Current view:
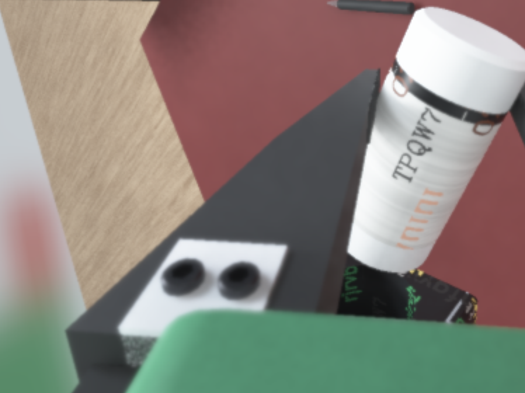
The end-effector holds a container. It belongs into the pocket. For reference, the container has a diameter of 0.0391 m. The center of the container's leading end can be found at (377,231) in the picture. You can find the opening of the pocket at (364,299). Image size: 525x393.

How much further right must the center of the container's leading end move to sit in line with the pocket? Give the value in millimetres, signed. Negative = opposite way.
-4.3
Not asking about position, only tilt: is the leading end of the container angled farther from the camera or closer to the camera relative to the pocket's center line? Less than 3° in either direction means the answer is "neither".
Farther
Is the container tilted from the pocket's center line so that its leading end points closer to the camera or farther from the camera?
Farther
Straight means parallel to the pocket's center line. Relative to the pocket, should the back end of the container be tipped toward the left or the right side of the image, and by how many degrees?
Toward the left side, 21 degrees
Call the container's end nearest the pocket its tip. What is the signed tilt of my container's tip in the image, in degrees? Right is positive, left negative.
-21°
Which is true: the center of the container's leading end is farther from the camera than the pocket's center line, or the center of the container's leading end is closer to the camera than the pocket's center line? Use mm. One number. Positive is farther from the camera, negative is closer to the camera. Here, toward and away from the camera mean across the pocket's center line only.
-4.7
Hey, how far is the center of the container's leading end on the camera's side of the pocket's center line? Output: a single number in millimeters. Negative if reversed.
4.7
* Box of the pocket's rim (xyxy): [313, 265, 415, 341]
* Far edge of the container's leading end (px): (379,201)
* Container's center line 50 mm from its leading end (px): (433,118)
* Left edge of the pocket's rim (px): (313,299)
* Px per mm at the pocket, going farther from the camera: 1.9
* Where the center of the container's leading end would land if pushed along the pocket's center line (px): (375,308)
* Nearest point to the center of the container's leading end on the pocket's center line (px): (365,223)
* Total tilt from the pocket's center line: 22°
